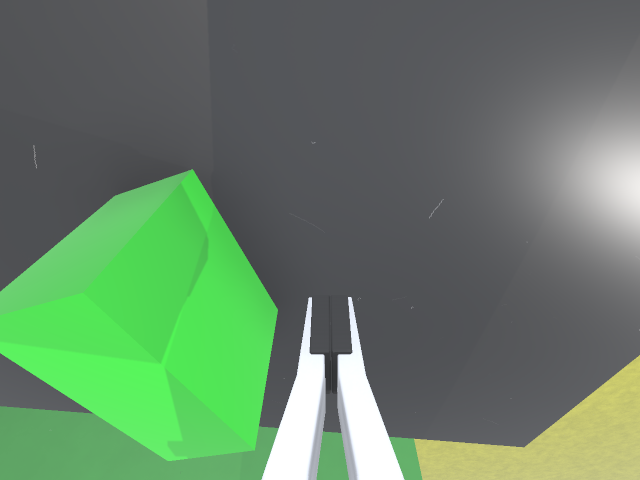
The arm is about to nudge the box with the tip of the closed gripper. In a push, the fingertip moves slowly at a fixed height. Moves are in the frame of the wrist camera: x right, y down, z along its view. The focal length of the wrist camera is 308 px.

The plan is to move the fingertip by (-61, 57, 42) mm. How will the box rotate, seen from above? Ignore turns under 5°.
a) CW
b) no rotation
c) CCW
a

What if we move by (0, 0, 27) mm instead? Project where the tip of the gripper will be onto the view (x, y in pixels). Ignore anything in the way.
(328, 302)

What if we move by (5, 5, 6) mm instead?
(341, 326)

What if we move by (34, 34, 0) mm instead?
(422, 410)

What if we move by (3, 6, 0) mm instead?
(338, 332)

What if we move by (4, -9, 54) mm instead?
(335, 276)

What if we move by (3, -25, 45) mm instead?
(332, 246)

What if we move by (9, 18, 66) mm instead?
(341, 319)

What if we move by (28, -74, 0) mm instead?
(406, 117)
